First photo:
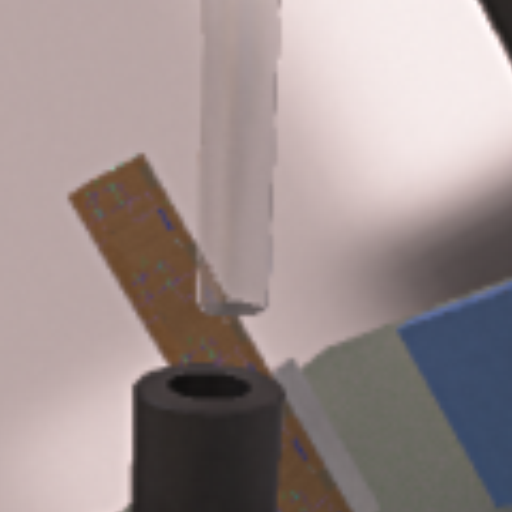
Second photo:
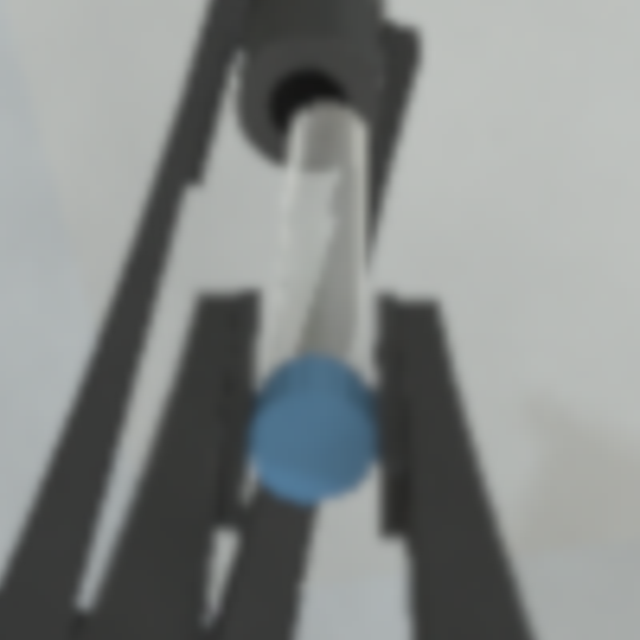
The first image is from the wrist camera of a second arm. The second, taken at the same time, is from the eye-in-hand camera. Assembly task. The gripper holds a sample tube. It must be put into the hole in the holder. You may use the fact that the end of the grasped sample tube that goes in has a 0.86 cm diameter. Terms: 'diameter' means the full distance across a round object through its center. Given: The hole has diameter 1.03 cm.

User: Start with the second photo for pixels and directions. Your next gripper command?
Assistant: Move the sample tube 3 mm to the left. Then slide it straight in.
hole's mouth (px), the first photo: (208, 385)
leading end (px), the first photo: (232, 308)
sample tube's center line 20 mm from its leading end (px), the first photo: (237, 137)
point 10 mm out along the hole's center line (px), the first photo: (212, 306)
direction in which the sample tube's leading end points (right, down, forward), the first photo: [0.00, 0.94, 0.34]
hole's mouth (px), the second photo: (308, 106)
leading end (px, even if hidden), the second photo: (328, 135)
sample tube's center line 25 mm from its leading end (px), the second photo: (324, 224)
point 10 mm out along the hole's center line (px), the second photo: (307, 138)
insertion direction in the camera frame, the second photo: [0.08, -0.39, 0.92]
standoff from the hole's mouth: 10 mm
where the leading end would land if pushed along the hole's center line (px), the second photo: (329, 105)
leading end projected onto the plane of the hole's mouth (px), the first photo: (228, 384)
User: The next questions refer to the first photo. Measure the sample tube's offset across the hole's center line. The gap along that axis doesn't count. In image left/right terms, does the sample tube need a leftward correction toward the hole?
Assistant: Yes
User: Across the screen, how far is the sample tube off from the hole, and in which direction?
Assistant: 2 mm to the right
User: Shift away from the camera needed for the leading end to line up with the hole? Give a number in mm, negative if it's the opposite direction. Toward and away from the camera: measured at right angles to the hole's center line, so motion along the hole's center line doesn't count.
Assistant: -1
